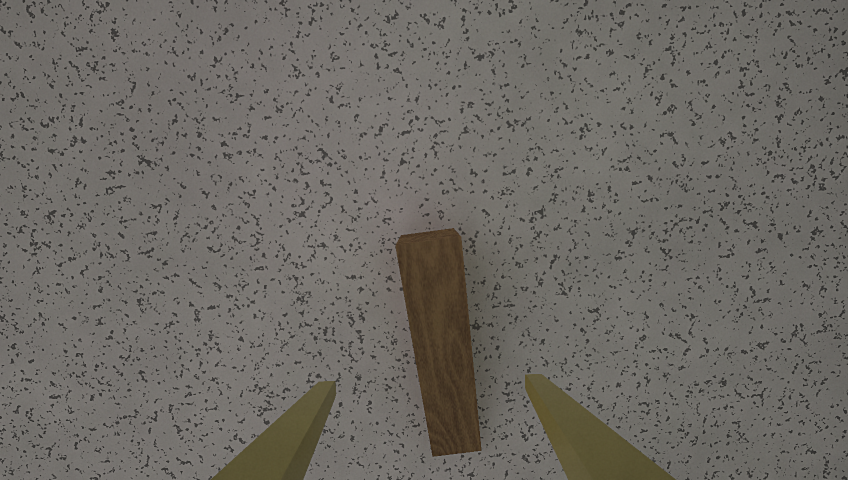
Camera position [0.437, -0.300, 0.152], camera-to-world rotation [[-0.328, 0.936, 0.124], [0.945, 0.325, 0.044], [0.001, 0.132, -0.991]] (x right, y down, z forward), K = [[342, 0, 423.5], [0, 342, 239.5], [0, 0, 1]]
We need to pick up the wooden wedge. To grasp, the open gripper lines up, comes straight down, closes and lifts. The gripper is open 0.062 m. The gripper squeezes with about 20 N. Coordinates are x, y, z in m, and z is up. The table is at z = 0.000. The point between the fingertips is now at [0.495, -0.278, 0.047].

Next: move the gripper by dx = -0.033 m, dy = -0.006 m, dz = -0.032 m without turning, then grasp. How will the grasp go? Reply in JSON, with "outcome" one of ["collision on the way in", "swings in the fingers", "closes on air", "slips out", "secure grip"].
{"outcome": "secure grip"}
